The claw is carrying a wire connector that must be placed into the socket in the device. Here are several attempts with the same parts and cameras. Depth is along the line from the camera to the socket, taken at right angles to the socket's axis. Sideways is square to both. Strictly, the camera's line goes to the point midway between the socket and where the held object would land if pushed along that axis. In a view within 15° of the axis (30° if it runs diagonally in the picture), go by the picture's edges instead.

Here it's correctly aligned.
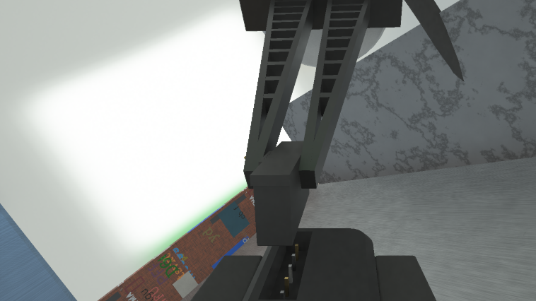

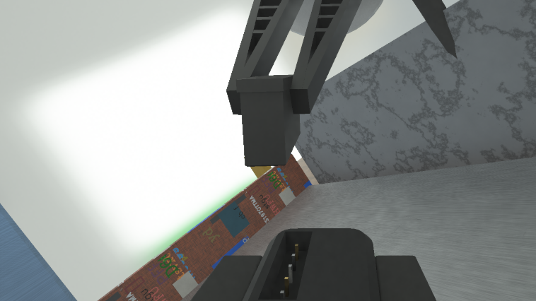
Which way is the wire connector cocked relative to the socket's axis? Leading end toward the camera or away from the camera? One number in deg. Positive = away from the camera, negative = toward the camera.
0
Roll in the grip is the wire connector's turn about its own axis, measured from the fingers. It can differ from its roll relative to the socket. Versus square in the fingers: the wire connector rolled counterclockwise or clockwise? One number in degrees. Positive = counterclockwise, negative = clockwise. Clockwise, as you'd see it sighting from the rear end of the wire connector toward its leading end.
4
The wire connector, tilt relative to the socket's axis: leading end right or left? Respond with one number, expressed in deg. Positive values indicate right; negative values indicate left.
0
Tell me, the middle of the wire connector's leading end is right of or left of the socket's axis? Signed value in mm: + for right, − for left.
-1
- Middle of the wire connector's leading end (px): [278, 147]
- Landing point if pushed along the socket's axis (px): [284, 275]

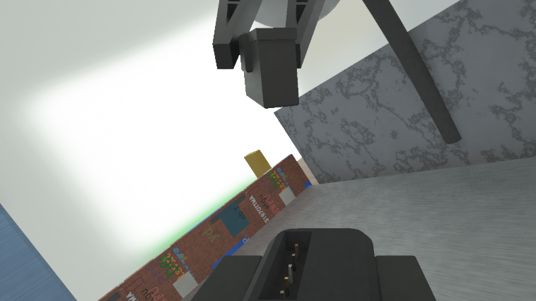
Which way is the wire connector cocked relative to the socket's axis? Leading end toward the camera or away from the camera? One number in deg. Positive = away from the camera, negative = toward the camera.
2
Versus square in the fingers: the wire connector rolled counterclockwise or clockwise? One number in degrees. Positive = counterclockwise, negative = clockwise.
18
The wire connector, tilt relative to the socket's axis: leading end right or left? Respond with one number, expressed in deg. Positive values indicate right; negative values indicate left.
2
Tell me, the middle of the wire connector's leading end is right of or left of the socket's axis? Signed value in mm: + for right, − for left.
-3
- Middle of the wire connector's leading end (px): [268, 100]
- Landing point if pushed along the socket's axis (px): [277, 254]

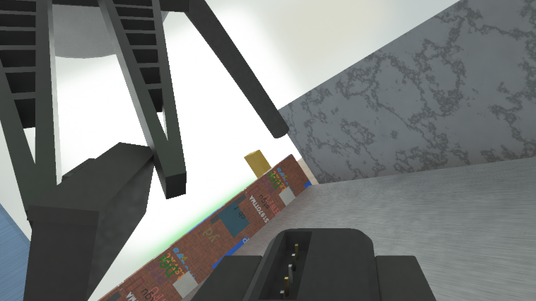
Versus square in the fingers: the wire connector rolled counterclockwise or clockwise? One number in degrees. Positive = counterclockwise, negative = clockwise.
-26
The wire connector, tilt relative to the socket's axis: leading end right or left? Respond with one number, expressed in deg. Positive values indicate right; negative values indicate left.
-14
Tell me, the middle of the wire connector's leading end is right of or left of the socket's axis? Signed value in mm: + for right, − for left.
-33
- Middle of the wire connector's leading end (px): [98, 249]

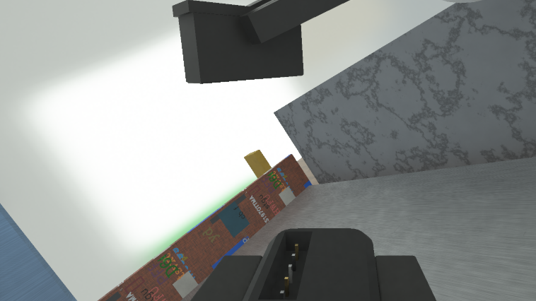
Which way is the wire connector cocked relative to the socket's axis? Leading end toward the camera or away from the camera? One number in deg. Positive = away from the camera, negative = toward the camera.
1
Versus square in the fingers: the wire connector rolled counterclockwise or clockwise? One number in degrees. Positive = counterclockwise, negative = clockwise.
0
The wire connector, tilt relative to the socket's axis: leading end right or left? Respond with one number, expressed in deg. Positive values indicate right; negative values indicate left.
1
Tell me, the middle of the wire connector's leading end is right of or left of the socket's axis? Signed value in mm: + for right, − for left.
-6
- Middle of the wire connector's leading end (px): [250, 79]
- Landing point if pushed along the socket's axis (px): [262, 259]

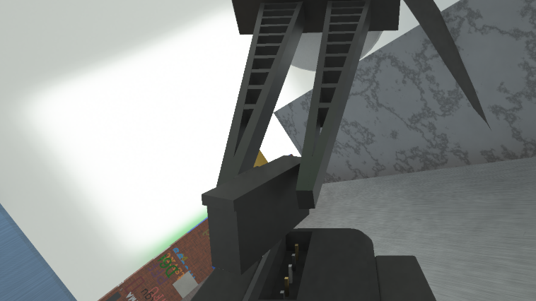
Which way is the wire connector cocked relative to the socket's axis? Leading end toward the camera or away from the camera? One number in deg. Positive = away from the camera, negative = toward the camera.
0
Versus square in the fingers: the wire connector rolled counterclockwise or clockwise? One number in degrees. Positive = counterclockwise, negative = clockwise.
-22
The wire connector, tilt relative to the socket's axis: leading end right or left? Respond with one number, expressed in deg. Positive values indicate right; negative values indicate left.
0
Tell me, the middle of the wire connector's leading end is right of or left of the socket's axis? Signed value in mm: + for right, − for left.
-4
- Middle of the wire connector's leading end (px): [267, 237]
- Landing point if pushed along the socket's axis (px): [269, 273]

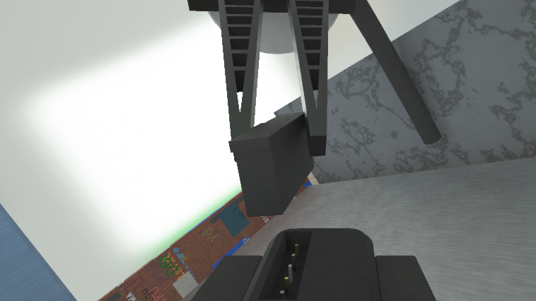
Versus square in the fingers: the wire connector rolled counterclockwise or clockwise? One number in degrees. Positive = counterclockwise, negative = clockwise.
-20
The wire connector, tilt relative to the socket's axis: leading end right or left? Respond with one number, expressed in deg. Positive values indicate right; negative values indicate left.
7
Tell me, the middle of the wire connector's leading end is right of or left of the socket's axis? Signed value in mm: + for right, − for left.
0
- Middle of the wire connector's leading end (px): [286, 188]
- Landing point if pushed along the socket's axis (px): [290, 267]

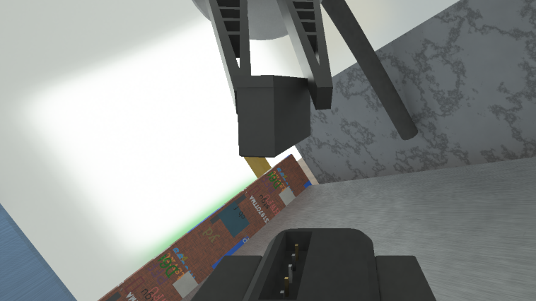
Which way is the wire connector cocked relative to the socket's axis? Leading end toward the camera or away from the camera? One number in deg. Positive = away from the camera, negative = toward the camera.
-3
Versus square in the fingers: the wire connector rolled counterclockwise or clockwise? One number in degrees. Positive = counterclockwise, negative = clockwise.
-25
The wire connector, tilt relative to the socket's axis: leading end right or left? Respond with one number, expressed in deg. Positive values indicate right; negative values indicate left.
-2
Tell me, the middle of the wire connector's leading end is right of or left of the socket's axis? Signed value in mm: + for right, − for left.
-1
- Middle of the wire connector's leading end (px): [280, 144]
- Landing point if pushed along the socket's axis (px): [287, 264]
